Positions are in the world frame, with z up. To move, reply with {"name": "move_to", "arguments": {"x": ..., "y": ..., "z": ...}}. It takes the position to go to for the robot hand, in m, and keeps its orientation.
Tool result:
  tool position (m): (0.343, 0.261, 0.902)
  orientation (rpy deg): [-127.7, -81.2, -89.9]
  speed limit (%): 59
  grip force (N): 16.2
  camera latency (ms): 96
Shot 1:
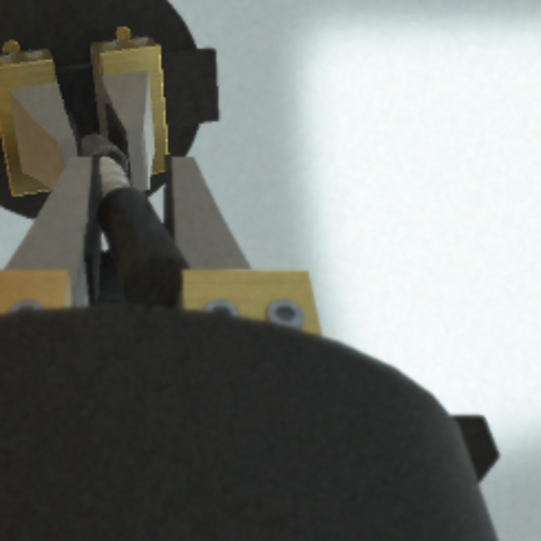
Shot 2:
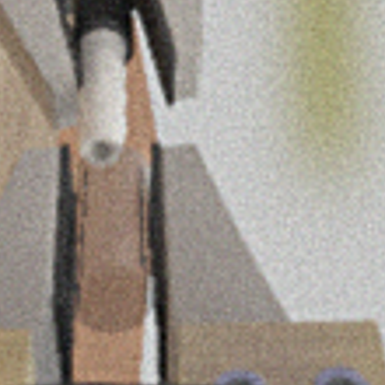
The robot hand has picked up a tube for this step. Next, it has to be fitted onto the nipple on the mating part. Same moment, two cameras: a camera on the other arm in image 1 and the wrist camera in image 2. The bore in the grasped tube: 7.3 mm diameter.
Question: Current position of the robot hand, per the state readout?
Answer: (0.343, 0.261, 0.902)
